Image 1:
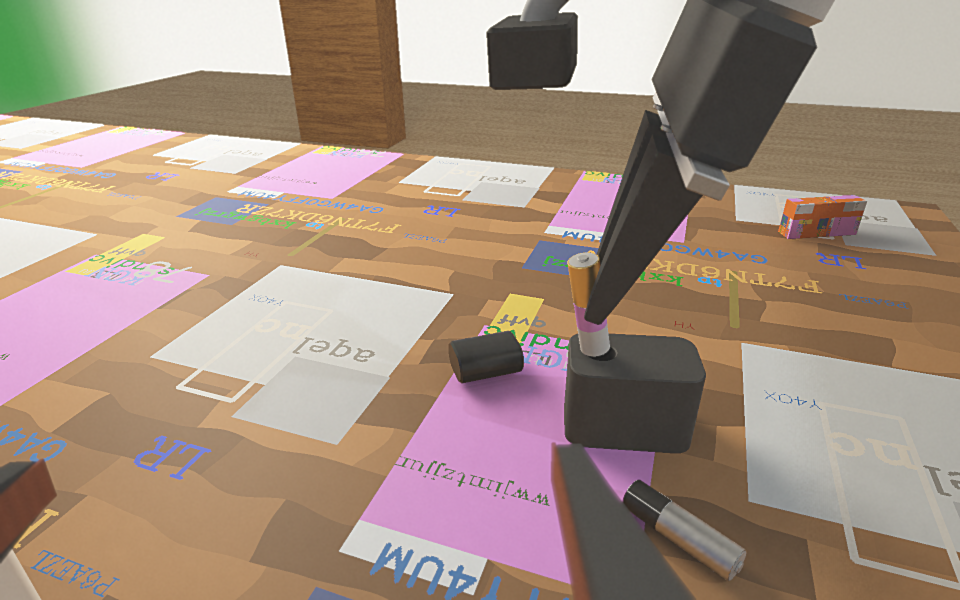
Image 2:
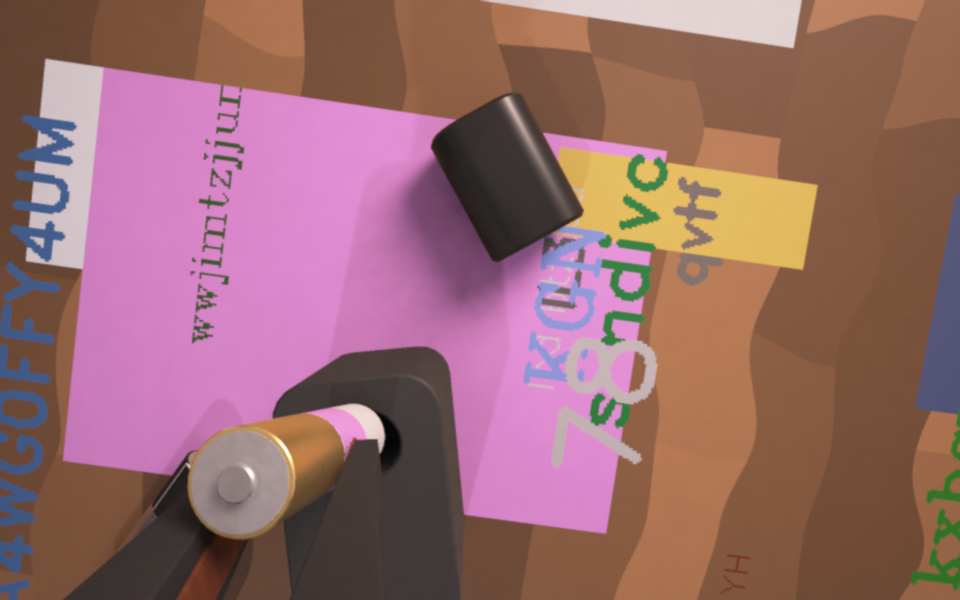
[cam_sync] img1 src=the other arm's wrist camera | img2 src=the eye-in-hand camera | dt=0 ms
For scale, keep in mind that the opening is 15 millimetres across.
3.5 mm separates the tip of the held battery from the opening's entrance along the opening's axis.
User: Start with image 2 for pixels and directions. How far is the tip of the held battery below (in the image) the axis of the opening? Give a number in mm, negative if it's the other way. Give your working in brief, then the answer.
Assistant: Tip at (352, 436), opening at (366, 445)
Gap along the axis ≈ 3.5 mm
Pushed straight in, it lands at (356, 432)
Its miss has a component of 12.9 px up in the image
Scale that way ≈ 4.37 px/mm
Offset = 12.9 / 4.37 = 3.0 mm
So: -3.0

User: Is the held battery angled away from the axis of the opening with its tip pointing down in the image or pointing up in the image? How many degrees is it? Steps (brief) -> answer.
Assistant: Tip at (352, 436)
50 mm back along its center line: (239, 482)
If it were straight, that would be at (266, 556)
The difference has a component of 71.1 px up in the image
At about 7.63 px/mm, that's 71.1 / 7.63 = 9.3 mm
Its rear end leans asin(9.3 / 50) = 11° that way, so its tip points down in the image
So: down, 11°

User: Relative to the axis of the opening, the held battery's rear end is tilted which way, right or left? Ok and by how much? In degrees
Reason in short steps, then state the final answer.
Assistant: Tip at (352, 436)
50 mm back along its center line: (239, 482)
If it were straight, that would be at (266, 556)
The difference has a component of 27.9 px left
At about 7.85 px/mm, that's 27.9 / 7.85 = 3.6 mm
Its rear end leans asin(3.6 / 50) = 4° that way, so its tip points right
So: left, 4°

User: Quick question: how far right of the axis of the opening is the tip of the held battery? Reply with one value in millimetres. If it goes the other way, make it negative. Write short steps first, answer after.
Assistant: Tip at (352, 436), opening at (366, 445)
Gap along the axis ≈ 3.5 mm
Pushed straight in, it lands at (356, 432)
Its miss has a component of 10.6 px left
Scale that way ≈ 4.45 px/mm
Offset = 10.6 / 4.45 = 2.4 mm
So: -2.4
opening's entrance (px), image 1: (600, 351)
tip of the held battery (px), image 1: (595, 347)
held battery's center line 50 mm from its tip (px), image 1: (583, 259)
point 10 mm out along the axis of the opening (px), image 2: (357, 460)
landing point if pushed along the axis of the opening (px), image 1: (594, 353)
